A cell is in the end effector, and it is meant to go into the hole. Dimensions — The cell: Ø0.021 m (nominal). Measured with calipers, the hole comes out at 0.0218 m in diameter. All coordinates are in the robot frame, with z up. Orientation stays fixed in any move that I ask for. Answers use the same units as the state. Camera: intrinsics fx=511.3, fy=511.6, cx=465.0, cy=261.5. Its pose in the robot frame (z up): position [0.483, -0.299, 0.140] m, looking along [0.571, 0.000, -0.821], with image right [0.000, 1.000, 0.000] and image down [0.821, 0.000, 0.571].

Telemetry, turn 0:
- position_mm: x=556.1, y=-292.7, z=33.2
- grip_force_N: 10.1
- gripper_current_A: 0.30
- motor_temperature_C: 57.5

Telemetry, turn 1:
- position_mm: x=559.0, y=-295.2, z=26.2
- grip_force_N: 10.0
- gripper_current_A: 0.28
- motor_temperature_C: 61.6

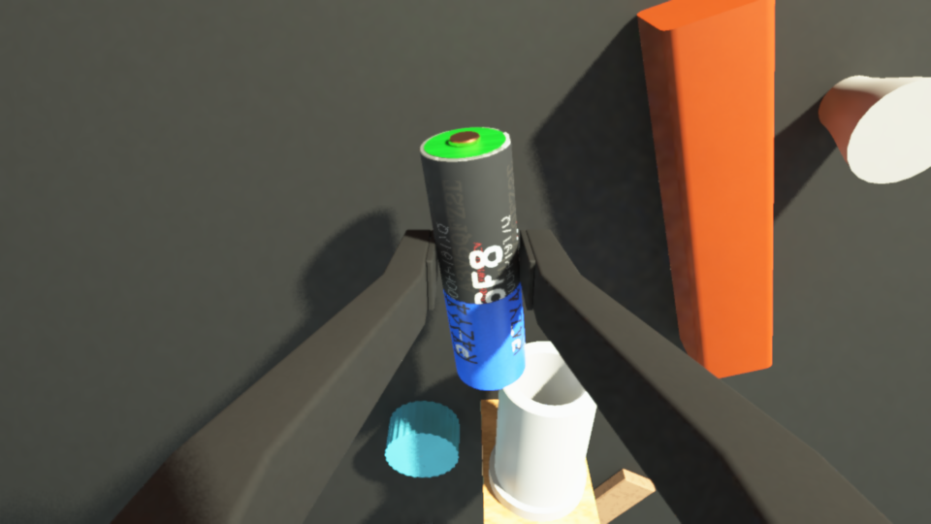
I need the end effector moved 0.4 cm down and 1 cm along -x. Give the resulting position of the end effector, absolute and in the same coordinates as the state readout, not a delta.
x=549.0, y=-295.2, z=22.2
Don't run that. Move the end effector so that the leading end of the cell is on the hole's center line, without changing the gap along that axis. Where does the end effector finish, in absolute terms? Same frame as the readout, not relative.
x=559.0, y=-277.1, z=25.7
